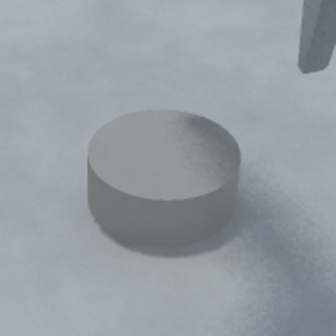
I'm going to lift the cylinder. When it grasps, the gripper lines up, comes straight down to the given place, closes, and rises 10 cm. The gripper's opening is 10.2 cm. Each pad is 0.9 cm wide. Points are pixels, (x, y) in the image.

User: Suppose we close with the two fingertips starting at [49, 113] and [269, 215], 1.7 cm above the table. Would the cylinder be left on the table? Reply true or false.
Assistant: false
